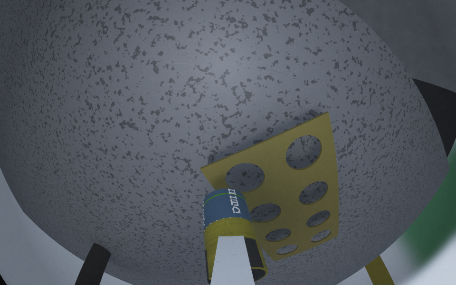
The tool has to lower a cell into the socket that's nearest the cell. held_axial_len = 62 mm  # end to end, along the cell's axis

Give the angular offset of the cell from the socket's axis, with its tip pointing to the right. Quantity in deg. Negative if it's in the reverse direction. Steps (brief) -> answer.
Tip at (224, 203)
20 mm back along its center line: (227, 224)
If it were straight, that would be at (223, 224)
The difference has a component of 3.9 px to the right
At about 1.47 px/mm, that's 3.9 / 1.47 = 2.7 mm
Its rear end leans asin(2.7 / 20) = 8° that way, so its tip points to the left
Answer: -8
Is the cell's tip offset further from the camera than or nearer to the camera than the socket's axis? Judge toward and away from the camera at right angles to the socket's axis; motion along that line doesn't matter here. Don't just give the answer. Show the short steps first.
Tip at (224, 203), socket at (245, 179)
Gap along the axis ≈ 22.2 mm
Pushed straight in, it lands at (224, 185)
Its miss has a component of 4.8 px further from the camera
Scale that way ≈ 0.88 px/mm
Offset = 4.8 / 0.88 = 5.5 mm
Answer: Further
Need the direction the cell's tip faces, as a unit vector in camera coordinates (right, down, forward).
[-0.15, -0.40, 0.91]
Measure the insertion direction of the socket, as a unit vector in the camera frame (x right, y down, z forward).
[-0.02, -0.42, 0.91]
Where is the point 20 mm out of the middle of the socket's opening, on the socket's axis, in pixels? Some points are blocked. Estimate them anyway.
(247, 195)
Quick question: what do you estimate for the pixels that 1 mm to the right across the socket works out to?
1.2
